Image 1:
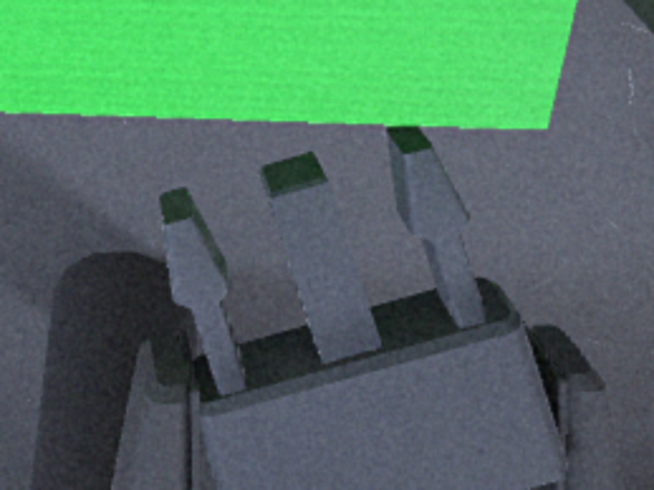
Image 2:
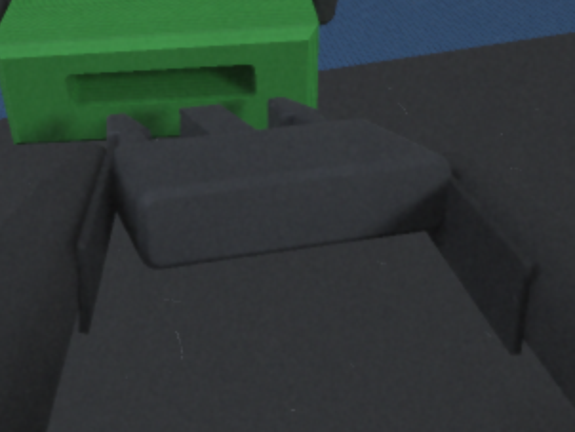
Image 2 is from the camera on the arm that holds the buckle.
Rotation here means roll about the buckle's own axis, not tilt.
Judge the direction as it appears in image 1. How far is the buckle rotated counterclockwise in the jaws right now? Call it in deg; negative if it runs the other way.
-3
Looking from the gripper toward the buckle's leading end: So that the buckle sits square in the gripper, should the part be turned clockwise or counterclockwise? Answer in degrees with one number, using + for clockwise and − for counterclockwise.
+3
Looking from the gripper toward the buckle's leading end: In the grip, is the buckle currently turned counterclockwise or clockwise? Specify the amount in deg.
Counterclockwise, 3°
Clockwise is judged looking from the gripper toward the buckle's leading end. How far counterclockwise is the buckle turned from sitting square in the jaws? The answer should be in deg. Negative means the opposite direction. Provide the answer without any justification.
+3
